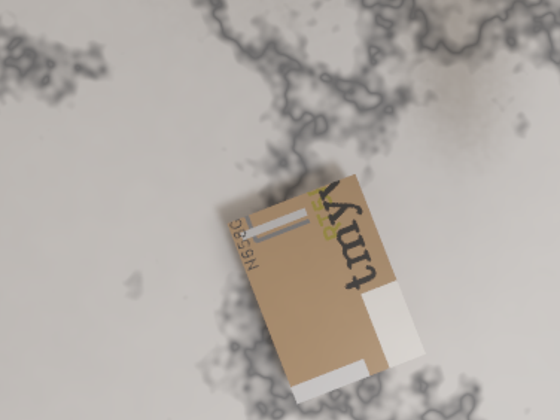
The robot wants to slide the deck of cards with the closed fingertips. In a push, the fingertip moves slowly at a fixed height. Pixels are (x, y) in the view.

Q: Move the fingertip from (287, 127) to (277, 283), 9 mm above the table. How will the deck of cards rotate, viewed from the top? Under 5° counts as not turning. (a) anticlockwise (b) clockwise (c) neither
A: a
